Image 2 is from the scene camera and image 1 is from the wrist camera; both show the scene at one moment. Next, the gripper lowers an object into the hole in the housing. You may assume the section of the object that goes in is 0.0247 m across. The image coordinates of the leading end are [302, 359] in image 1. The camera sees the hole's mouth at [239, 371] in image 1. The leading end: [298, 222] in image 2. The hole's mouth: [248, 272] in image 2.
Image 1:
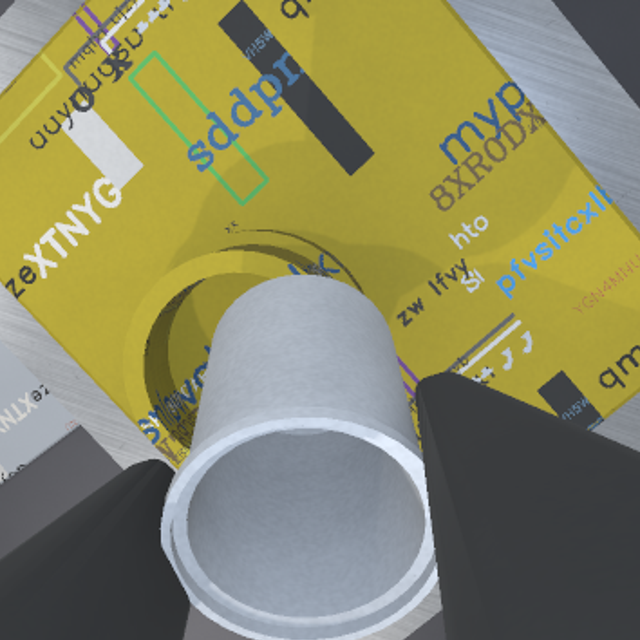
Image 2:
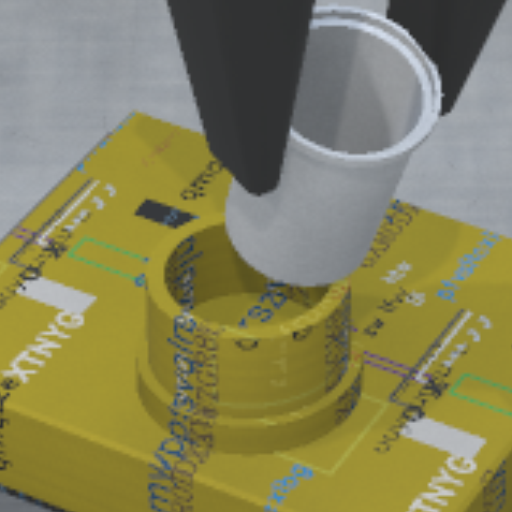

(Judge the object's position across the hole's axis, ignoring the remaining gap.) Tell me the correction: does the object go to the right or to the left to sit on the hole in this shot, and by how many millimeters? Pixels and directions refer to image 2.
To the left, 8.2 millimeters
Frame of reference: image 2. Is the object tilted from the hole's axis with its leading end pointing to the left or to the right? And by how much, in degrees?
left, 11.5°
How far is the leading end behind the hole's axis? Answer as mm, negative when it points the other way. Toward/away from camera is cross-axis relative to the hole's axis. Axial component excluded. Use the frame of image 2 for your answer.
5.6
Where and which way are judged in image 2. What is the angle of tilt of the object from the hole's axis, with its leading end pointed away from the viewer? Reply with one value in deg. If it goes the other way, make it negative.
16.8
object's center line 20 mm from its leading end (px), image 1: [304, 440]
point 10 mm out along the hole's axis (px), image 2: [247, 224]
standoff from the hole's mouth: 5.9 mm
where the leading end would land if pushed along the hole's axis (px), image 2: [298, 251]
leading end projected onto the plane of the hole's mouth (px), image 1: [306, 353]
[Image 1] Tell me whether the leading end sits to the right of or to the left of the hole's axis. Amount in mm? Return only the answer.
right, 9.6 mm
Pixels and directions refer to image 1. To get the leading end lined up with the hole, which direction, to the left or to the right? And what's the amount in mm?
left, 9.6 mm
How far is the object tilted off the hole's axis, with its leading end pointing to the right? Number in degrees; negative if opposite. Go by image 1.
-5.9
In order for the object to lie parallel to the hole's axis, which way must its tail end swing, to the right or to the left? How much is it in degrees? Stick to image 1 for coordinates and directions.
left, 5.9°
